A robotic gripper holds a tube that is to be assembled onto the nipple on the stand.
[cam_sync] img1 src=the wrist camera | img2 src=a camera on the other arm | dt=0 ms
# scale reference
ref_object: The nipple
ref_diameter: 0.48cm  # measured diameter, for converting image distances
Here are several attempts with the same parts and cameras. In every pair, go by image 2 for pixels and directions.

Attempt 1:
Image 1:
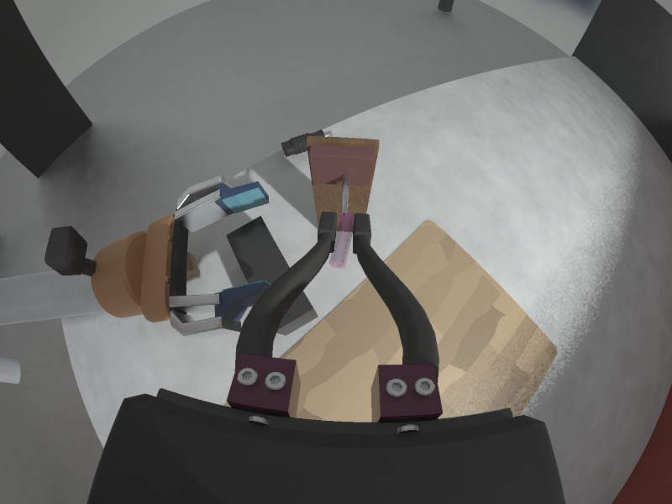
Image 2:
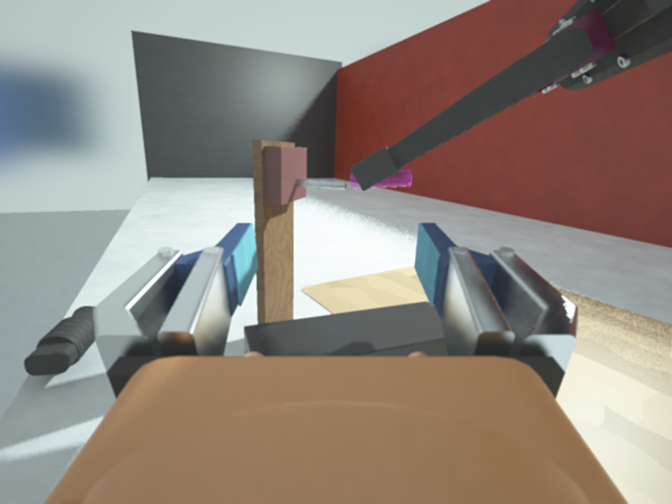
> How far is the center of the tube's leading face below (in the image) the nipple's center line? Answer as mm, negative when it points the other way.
-3.1
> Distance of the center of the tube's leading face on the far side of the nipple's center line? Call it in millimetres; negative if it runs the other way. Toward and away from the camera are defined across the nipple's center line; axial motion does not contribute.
2.4
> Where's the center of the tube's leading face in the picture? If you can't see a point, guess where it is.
(352, 180)
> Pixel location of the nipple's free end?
(345, 185)
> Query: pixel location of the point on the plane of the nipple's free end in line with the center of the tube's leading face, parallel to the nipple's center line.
(346, 180)
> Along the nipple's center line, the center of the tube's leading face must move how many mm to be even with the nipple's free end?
3.2 mm

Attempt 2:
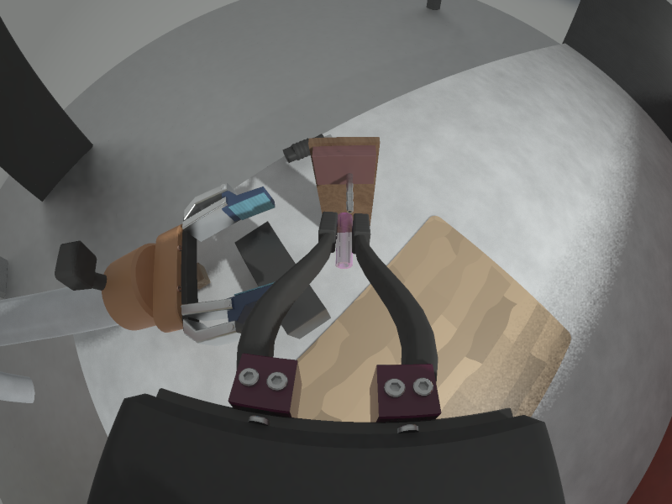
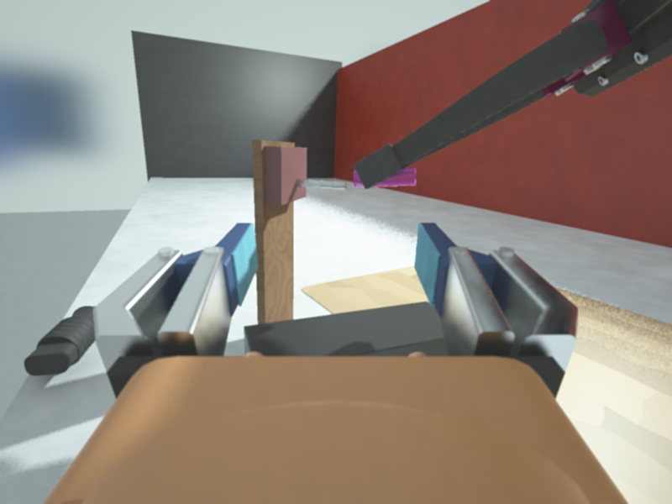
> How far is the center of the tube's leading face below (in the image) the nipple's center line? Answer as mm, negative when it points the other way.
-3.8
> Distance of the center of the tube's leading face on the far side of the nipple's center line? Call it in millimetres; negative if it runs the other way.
-3.4
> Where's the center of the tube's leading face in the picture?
(354, 179)
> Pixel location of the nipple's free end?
(345, 185)
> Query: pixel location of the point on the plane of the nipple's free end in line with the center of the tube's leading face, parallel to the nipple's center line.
(344, 178)
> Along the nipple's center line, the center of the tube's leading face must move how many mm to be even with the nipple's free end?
5.6 mm

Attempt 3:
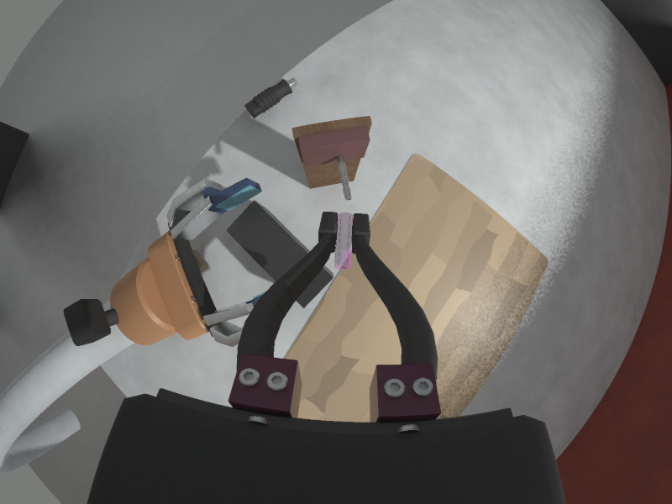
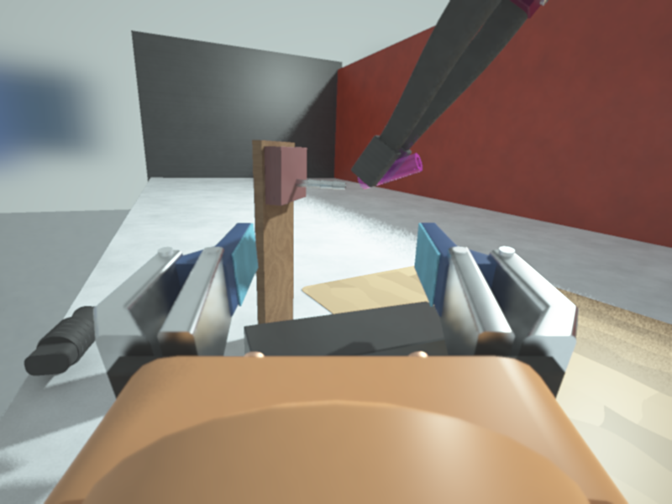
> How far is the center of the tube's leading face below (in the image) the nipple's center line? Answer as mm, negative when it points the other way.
-2.9
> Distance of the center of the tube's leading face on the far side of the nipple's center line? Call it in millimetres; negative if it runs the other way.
-4.2
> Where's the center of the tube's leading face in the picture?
(361, 181)
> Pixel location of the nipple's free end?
(345, 185)
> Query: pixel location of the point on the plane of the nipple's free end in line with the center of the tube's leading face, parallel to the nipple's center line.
(344, 180)
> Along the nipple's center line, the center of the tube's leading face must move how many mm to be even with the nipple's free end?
9.7 mm

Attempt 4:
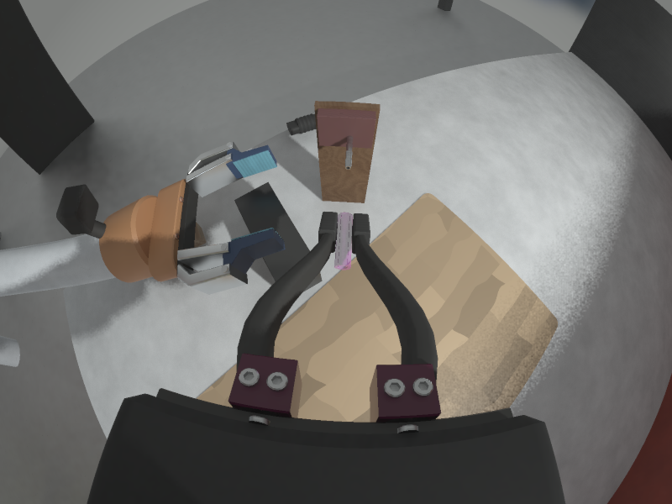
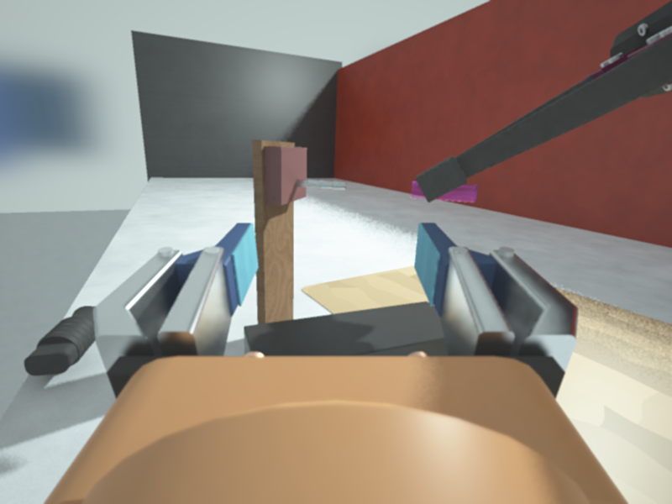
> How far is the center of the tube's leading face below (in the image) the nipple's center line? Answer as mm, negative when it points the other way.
0.0
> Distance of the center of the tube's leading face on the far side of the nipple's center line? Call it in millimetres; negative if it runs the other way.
0.0
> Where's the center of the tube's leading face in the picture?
(411, 189)
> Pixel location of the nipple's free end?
(345, 185)
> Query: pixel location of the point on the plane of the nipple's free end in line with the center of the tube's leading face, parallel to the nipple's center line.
(345, 185)
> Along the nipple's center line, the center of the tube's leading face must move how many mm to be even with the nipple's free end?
36.0 mm
